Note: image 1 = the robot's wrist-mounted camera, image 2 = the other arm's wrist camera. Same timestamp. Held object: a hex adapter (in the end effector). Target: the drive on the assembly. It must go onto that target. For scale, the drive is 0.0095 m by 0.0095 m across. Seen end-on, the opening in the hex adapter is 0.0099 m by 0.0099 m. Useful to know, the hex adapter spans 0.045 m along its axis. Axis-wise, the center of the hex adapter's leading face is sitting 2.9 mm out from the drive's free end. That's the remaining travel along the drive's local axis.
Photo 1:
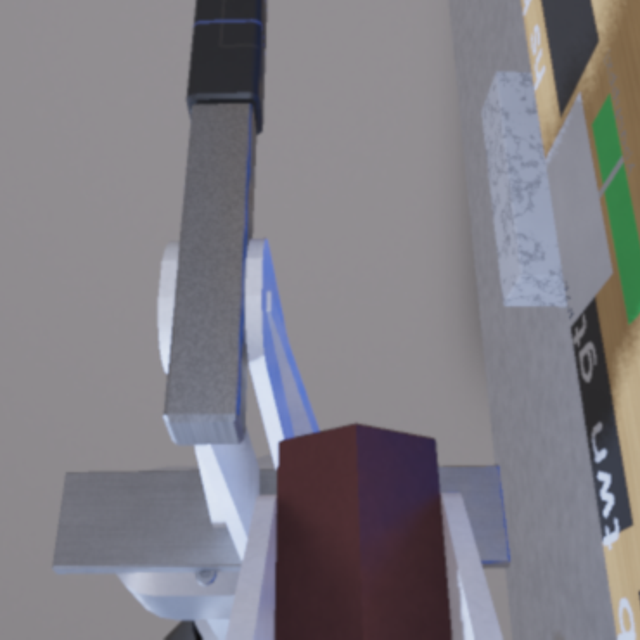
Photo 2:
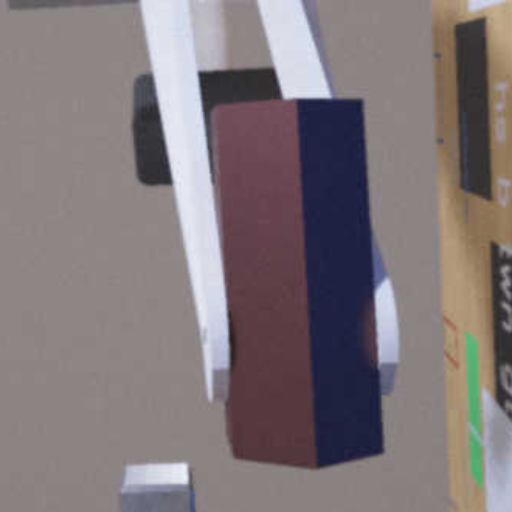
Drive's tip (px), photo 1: [204, 434]
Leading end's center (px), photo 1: [357, 453]
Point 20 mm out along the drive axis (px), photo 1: [193, 613]
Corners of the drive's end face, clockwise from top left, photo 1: [168, 422], [233, 422], [239, 444], [177, 445]
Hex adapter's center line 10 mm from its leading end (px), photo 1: [359, 542]
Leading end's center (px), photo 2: [301, 445]
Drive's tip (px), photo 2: [156, 474]
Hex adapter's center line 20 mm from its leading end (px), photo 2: [293, 291]
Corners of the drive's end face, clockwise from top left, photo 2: [127, 465], [186, 463], [188, 483], [124, 484]
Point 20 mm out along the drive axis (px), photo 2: [149, 319]
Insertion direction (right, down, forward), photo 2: [0.04, 1.00, -0.07]
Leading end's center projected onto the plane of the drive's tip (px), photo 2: [302, 468]
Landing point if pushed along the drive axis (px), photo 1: [356, 429]

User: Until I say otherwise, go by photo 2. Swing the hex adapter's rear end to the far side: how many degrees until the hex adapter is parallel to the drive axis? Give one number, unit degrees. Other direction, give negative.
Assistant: 0.0

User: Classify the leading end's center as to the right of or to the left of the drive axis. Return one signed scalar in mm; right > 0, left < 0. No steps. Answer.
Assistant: +19.1

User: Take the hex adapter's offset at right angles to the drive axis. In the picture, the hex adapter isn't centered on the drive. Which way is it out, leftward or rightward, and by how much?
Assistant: Rightward, 19.1 mm

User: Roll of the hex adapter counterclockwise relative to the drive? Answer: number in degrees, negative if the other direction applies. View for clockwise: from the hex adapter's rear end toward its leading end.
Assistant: +0.8
